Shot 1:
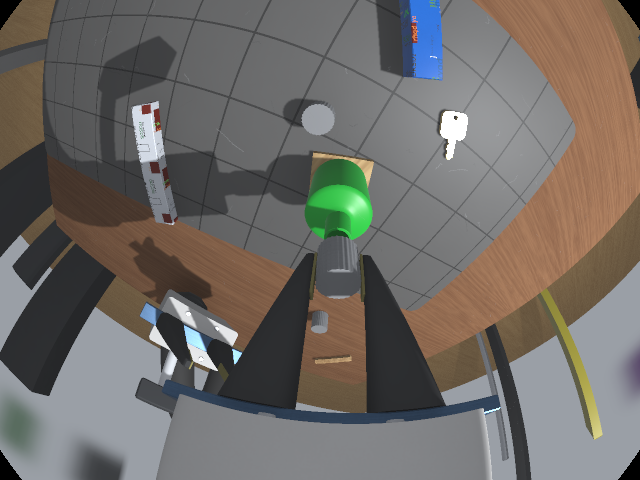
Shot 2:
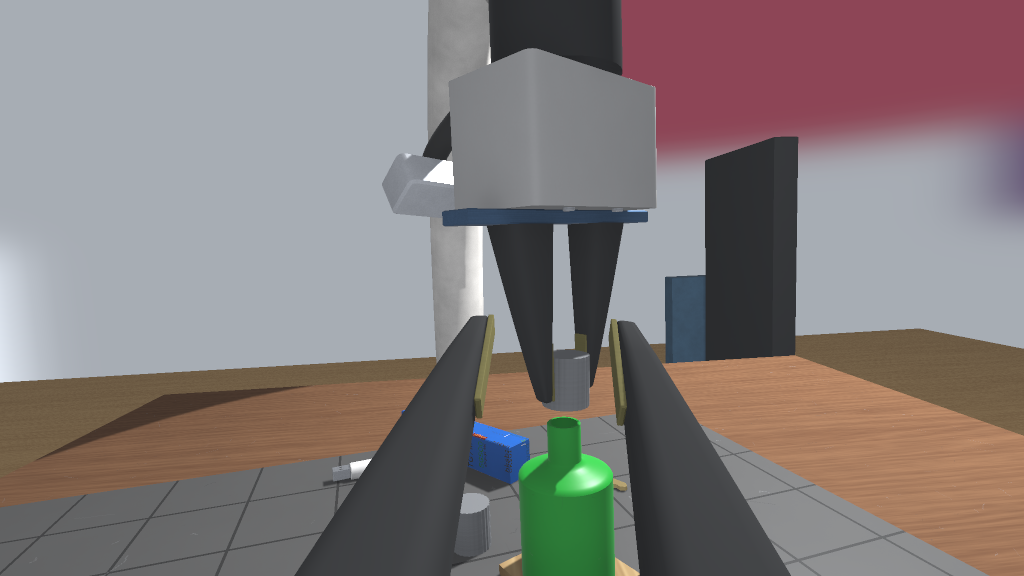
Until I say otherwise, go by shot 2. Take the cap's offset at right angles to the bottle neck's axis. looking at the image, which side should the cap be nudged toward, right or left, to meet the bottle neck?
left

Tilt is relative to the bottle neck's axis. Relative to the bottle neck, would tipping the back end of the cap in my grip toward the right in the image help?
No

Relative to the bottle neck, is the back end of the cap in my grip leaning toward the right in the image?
Yes
